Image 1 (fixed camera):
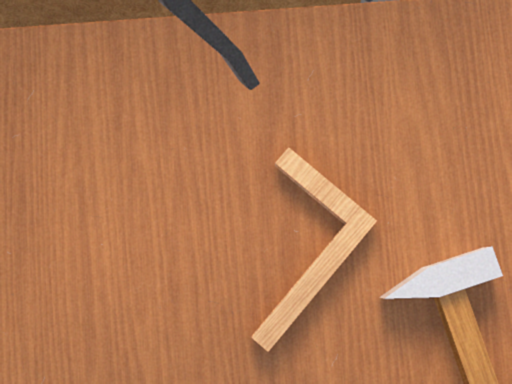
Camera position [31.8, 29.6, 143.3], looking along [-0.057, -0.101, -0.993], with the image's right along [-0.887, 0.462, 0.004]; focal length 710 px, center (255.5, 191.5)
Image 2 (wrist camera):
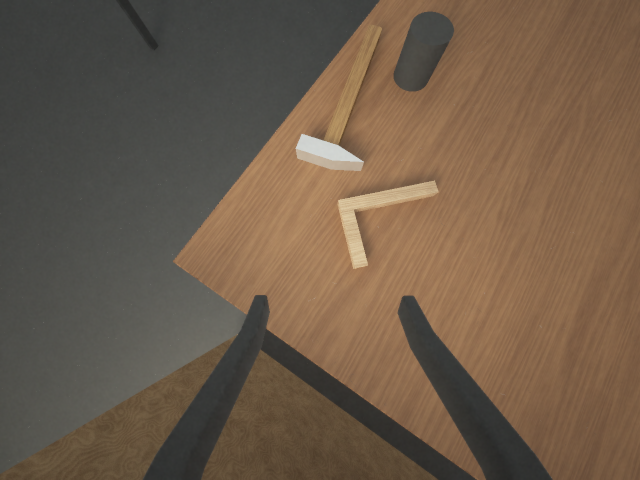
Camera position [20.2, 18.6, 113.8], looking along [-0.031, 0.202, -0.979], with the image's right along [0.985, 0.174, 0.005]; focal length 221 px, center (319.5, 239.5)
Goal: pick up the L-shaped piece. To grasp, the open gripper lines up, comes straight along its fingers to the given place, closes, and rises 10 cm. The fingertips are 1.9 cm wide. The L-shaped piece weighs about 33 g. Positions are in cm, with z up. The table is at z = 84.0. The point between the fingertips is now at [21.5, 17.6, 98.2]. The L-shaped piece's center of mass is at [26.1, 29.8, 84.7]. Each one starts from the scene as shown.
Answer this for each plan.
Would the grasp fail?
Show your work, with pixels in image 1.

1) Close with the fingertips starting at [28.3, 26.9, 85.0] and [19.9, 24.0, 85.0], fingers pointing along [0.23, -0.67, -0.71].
Open fingertips: [276, 225] and [349, 148]
Their height above the table: 1.0 cm
Way in: clear.
The fingers overlap it by 1.7 cm from their tips.
Width at the pads: 1.7 cm
Once gripped, the pads press on it head-on.
Weight: about 33 g
Center of mass: [315, 245]
The pads can hold that.
Answer: No.

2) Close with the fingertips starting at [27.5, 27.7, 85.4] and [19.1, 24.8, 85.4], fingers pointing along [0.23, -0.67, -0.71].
Open fingertips: [289, 230] and [362, 151]
Their height above the table: 1.4 cm
Way in: clear.
The fingers overlap it by 1.0 cm from their tips.
Width at the pads: 1.7 cm
Once gripped, the pads press on it head-on.
Weight: about 33 g
Center of mass: [315, 245]
The pads can hold that.
Answer: No.

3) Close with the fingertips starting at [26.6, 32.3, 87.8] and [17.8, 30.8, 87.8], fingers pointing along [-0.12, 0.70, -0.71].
Open fingertips: [328, 274] and [417, 205]
Their height above the table: 3.8 cm
Way in: clear.
Between the pads: nothing. They close 2.3 cm to the side of it.
Answer: Yes.

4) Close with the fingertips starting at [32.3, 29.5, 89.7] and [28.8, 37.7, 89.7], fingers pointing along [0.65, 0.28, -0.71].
Open fingertips: [246, 277] and [339, 354]
Their height above the table: 5.7 cm
Way in: clear.
Between the pads: nothing. They close 5.1 cm short of it.
Answer: Yes.

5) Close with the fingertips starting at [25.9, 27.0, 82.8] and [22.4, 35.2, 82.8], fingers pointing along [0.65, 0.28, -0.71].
Open fingertips: [300, 216] and [382, 282]
Their height above the table: -1.2 cm
Way in: a finger hits the L-shaped piece at [320, 174].
Answer: Yes.

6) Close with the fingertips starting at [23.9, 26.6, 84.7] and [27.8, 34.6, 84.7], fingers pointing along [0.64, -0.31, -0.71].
Open fingertips: [320, 198] and [325, 307]
Their height above the table: 0.7 cm
Way in: a finger hits the L-shaped piece at [346, 195].
Answer: Yes.
